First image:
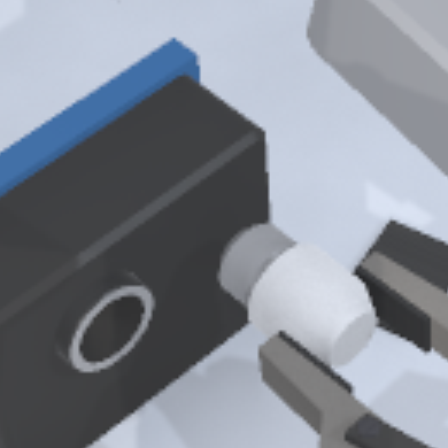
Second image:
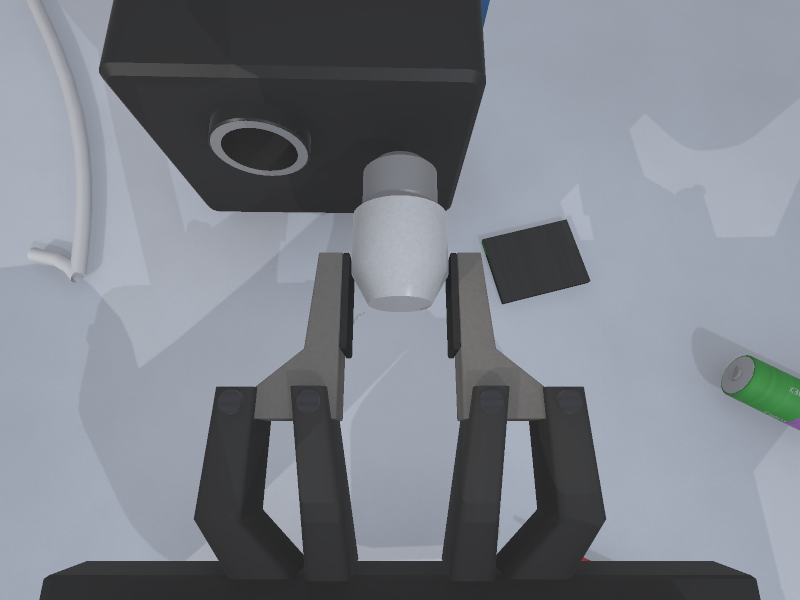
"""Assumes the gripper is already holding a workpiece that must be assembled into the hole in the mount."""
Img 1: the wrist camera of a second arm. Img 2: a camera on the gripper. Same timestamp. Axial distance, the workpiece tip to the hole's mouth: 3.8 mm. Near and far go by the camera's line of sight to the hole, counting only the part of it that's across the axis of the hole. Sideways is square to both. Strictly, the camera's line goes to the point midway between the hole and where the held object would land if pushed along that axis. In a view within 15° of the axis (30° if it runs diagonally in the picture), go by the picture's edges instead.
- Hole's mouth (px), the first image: (112, 329)
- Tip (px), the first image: (240, 250)
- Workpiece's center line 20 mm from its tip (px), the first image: (303, 300)
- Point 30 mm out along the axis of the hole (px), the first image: (204, 412)
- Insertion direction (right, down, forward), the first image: [-0.65, -0.49, 0.58]
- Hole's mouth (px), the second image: (260, 150)
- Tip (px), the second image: (400, 165)
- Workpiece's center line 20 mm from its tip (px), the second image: (400, 241)
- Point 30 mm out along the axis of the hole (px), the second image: (249, 265)
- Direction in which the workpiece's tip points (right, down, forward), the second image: [0.00, -0.96, 0.26]
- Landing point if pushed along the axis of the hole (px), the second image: (400, 152)
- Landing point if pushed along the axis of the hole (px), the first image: (229, 241)
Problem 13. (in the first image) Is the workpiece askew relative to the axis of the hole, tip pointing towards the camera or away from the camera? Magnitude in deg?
0 deg
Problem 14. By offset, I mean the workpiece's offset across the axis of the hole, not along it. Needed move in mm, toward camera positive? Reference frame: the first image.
13.8 mm
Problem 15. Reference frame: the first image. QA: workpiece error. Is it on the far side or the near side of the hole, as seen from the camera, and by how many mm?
Far side, 13.8 mm
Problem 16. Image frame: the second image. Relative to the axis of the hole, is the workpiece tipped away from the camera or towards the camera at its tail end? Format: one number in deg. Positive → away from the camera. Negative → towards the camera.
0
